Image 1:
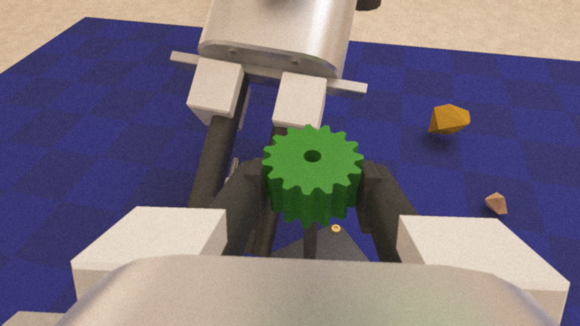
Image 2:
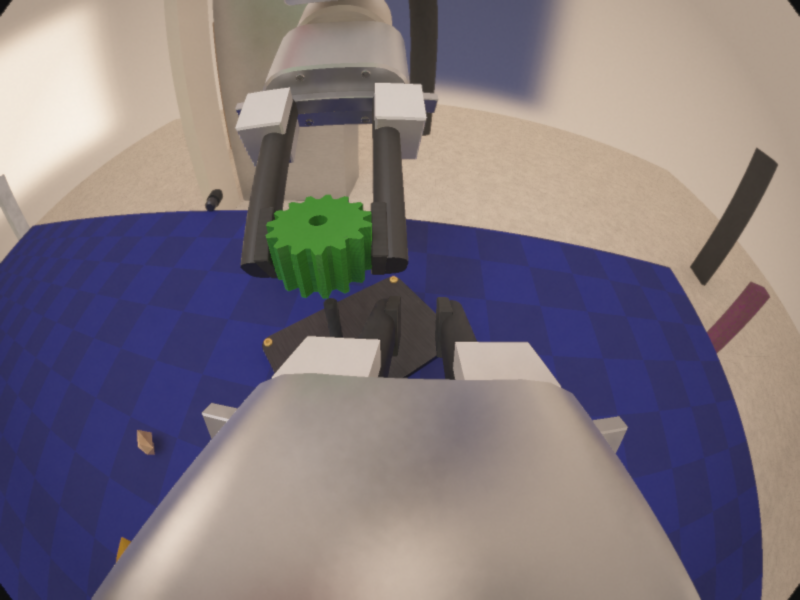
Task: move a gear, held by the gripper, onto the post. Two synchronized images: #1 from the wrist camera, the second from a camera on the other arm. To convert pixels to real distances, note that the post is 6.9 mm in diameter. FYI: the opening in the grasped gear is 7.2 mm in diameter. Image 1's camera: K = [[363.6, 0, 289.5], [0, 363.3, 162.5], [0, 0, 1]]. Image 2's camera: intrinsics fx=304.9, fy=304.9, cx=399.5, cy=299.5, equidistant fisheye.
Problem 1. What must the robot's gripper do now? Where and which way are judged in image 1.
It's lined up and straight, so slide it straight on.
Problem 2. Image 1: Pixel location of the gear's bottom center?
[311, 190]
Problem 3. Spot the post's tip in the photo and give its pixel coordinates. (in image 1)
[310, 222]
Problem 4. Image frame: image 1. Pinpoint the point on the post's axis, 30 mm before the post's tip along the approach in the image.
[311, 180]
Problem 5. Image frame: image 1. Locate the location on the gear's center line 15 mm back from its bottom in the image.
[312, 166]
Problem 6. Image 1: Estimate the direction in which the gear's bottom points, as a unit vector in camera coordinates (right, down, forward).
[0.03, 0.70, 0.71]
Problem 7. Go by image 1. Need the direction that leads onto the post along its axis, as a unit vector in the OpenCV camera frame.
[0.03, 0.70, 0.71]
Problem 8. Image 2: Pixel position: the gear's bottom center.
[324, 262]
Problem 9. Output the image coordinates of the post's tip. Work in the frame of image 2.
[330, 301]
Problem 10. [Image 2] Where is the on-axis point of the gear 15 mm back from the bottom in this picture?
[319, 233]
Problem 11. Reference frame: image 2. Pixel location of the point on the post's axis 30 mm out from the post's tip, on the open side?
[322, 251]
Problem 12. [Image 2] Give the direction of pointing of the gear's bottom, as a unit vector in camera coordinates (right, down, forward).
[-0.06, 0.67, 0.74]
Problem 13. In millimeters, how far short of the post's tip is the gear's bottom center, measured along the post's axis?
23.8 mm
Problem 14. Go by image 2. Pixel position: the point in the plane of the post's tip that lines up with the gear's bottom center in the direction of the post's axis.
[330, 301]
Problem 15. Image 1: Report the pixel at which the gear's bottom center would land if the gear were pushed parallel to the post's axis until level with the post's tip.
[310, 222]
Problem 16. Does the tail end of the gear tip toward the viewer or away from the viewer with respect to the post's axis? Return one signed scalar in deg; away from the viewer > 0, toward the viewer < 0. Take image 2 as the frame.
0
